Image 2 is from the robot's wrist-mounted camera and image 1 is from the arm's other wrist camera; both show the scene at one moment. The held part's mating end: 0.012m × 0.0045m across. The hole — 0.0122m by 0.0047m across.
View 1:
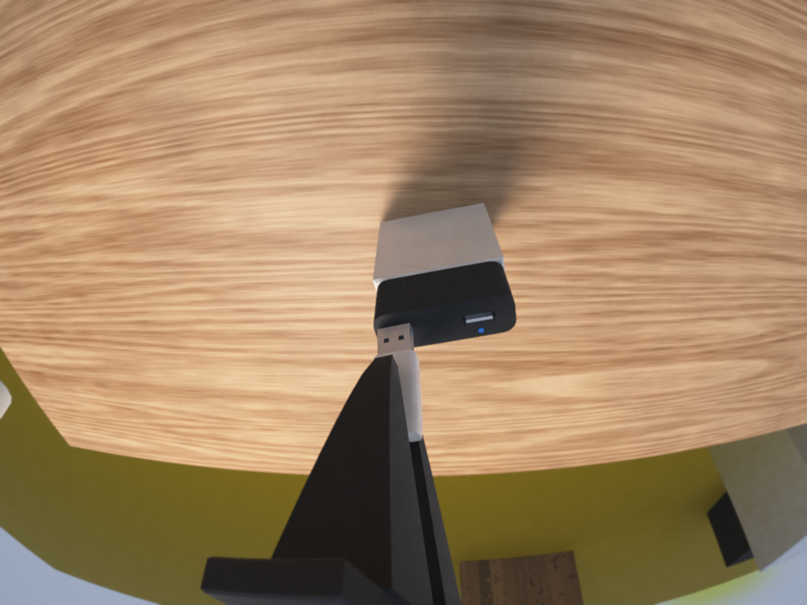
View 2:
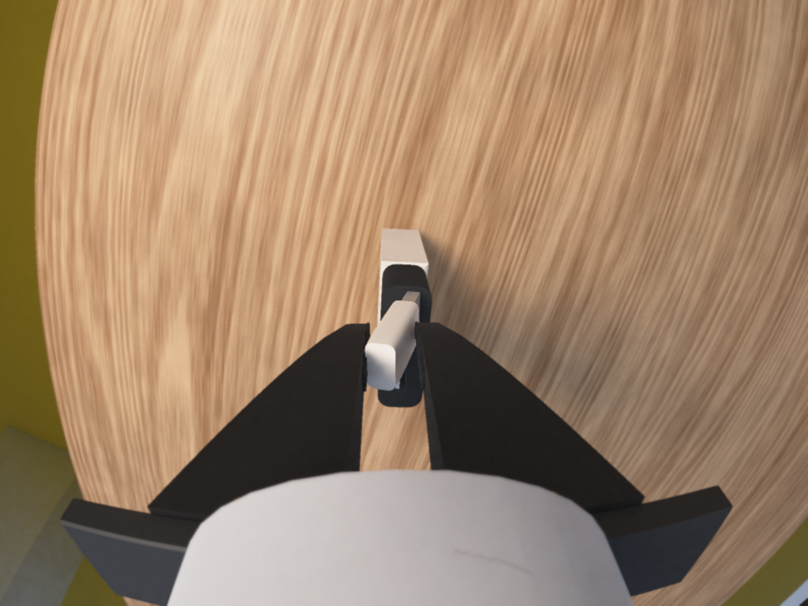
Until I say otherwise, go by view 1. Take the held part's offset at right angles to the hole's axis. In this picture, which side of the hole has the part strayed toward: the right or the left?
It has strayed toward the left.

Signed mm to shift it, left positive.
-30.1 mm

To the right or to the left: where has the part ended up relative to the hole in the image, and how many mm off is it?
To the left, 30.1 mm

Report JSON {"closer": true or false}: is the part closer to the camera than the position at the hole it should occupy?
{"closer": false}

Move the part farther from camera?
No

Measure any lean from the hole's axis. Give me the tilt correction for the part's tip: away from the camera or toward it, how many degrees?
Away from the camera, 16°

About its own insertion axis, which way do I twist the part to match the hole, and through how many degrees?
Clockwise, through 4 degrees.
